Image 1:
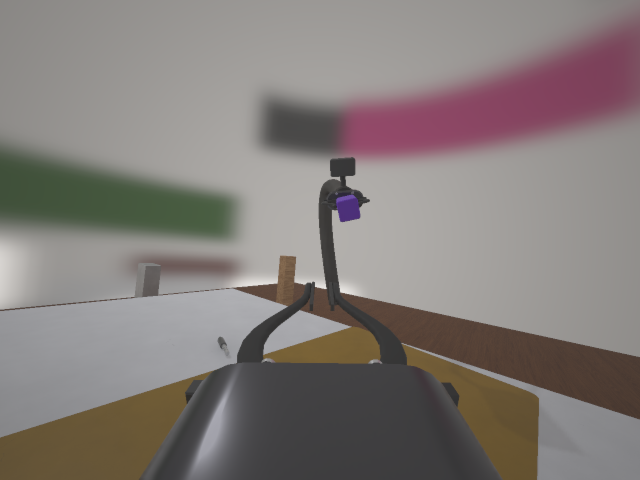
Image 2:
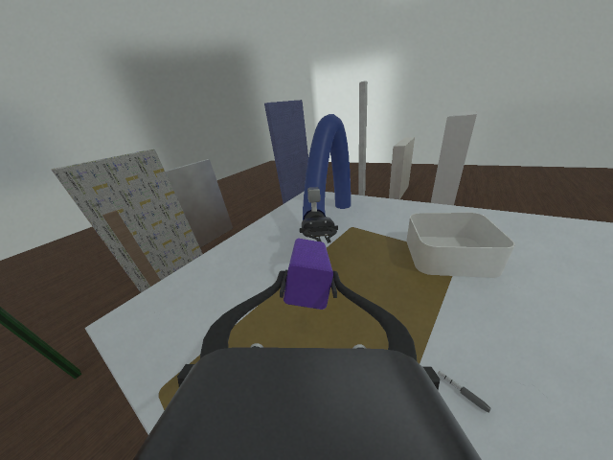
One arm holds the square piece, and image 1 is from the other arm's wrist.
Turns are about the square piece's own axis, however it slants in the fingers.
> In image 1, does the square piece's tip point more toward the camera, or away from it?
toward
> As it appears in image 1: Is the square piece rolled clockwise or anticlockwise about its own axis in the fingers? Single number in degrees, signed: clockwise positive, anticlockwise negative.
-9
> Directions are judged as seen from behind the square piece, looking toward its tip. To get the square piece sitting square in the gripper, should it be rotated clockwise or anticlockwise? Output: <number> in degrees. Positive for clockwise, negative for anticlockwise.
-9
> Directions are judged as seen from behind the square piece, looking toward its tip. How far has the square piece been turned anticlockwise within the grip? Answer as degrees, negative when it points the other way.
-9
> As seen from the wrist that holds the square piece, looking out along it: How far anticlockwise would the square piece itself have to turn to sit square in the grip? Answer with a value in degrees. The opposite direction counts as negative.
9
